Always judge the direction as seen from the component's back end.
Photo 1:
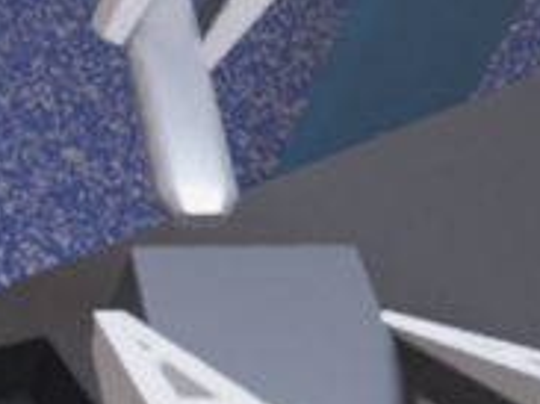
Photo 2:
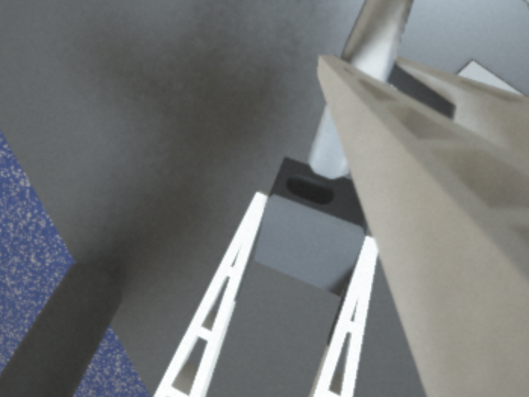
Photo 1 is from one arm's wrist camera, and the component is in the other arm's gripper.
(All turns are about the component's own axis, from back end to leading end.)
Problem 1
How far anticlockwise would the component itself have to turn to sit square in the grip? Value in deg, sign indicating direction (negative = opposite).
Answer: 24.9
